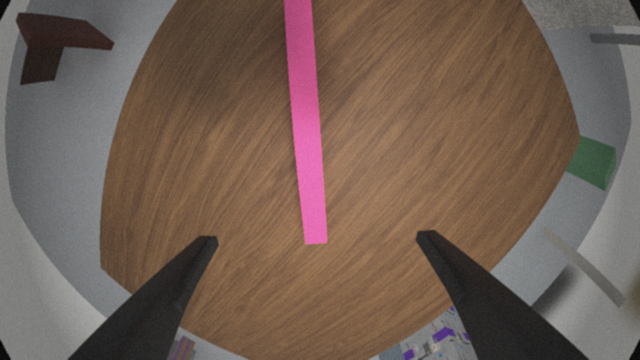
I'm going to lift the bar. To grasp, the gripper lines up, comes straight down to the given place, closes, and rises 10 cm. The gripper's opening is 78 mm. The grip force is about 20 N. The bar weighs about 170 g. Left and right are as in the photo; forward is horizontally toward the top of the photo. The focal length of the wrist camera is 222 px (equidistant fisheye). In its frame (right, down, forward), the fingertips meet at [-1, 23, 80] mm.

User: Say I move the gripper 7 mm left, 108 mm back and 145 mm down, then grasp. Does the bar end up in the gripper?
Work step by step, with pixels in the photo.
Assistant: Open fingertips: [277, 242] and [343, 241]
Their height above the table: 20 mm
Way in: clear.
Between the pads: nothing. They close 4 mm to the side of it.
Answer: No

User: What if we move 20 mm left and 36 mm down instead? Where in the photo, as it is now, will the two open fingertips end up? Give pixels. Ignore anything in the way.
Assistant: [209, 200] and [353, 198]

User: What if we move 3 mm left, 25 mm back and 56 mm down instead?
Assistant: [251, 221] and [370, 219]
